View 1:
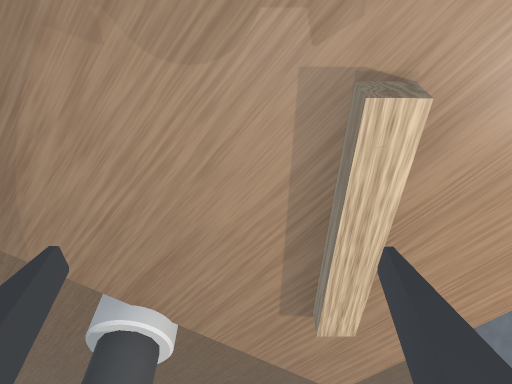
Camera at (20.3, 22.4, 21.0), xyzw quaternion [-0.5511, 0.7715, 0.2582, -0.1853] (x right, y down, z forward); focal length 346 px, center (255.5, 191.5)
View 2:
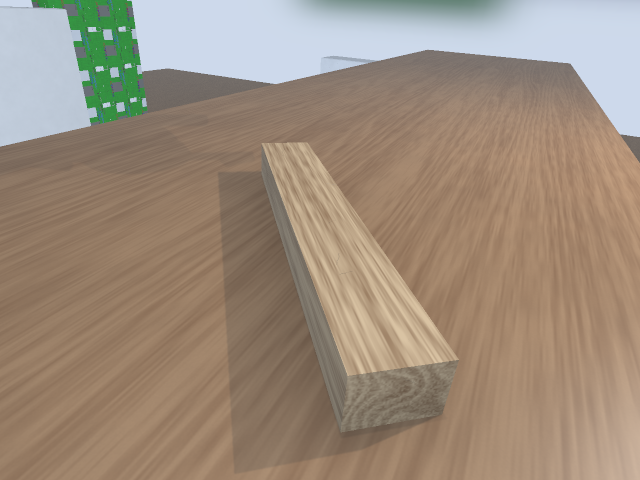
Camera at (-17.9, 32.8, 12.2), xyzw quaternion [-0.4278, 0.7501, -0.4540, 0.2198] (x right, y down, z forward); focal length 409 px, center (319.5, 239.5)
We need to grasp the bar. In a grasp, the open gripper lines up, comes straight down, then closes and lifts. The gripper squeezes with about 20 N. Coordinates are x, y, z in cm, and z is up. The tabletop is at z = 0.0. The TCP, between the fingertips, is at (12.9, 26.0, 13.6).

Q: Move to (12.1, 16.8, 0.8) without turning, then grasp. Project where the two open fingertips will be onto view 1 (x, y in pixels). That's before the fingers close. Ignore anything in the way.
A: (307, 61) and (481, 61)

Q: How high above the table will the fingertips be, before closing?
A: 0.8 cm

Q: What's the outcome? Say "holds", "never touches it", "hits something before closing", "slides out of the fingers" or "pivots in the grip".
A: never touches it
